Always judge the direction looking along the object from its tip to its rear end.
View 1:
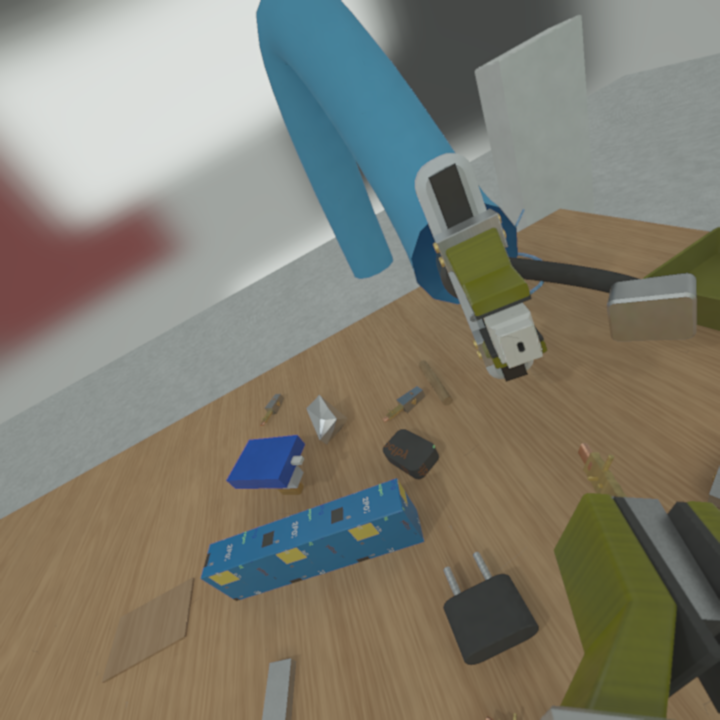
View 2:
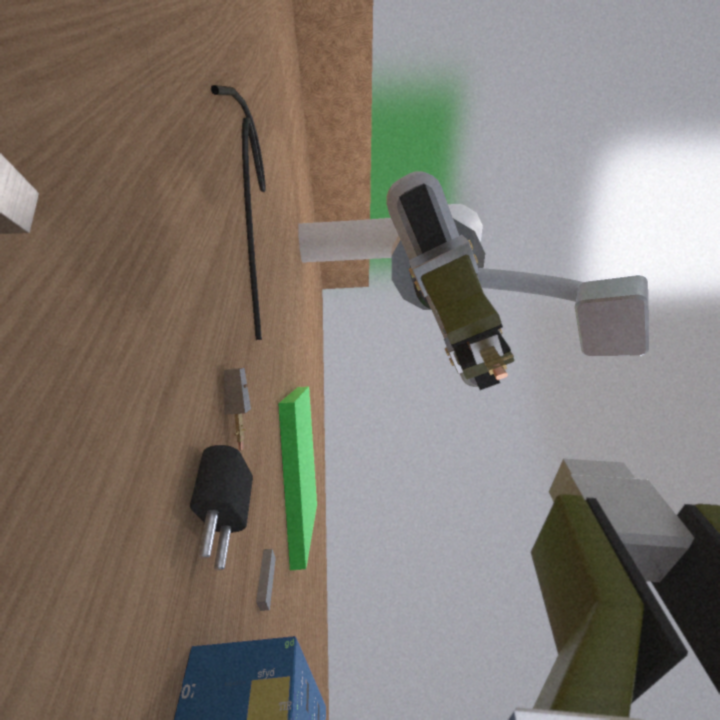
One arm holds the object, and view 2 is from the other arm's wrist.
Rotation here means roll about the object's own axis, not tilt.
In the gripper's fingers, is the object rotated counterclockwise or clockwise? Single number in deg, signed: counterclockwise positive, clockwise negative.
-2
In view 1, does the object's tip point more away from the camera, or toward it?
away
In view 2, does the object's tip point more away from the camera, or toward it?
toward
